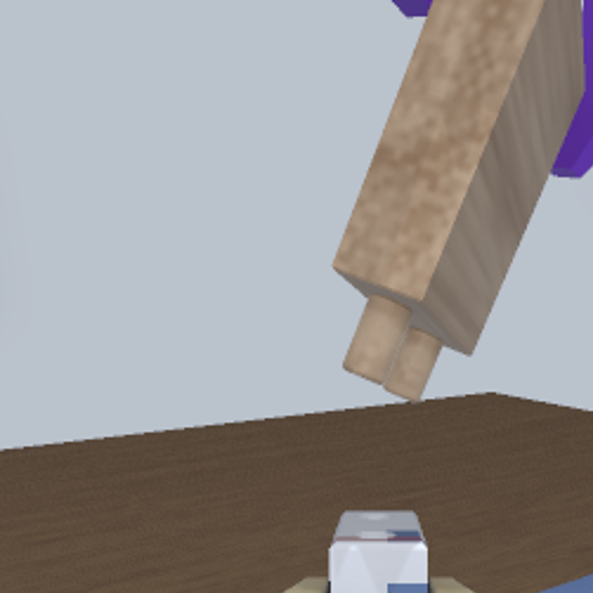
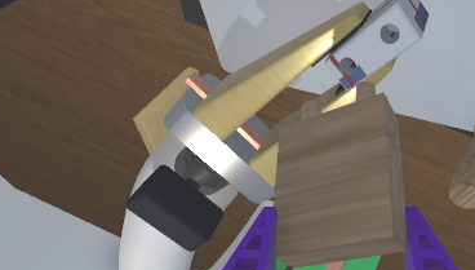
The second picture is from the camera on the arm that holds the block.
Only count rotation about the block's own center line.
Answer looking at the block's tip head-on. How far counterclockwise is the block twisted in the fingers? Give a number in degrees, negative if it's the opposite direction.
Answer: -26
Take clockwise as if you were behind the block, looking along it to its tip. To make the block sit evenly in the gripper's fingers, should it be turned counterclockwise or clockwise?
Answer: clockwise
